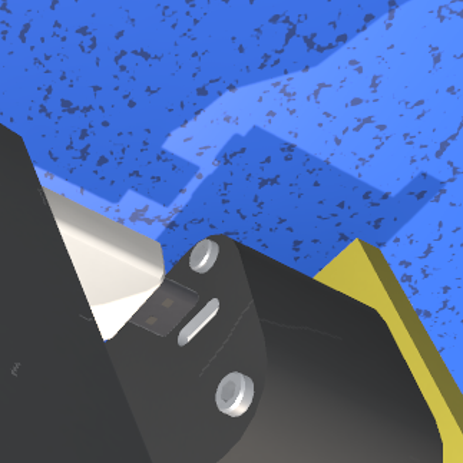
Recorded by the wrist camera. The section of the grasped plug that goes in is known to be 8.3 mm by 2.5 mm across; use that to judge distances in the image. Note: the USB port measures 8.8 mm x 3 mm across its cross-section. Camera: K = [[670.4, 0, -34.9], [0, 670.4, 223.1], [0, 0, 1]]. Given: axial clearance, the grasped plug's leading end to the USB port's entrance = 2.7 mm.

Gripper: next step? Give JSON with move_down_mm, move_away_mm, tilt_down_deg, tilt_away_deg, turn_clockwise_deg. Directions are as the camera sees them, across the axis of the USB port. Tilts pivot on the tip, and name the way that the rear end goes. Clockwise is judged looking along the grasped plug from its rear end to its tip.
{"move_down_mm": -0.1, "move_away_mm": 0.0, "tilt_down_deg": 0, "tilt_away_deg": 0, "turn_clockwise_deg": 0}
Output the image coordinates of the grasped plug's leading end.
[180, 315]
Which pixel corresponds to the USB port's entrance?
[197, 322]
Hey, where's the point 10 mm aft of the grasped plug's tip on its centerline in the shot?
[114, 284]
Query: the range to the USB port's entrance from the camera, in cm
9.5 cm
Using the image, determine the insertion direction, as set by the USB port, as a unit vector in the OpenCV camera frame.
[0.90, 0.42, 0.14]
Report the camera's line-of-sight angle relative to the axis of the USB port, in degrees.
61.4°
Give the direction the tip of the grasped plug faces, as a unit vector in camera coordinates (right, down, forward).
[0.90, 0.42, 0.14]
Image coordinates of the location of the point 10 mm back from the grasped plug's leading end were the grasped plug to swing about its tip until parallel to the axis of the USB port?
[114, 284]
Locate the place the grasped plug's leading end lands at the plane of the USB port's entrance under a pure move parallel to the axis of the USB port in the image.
[197, 323]
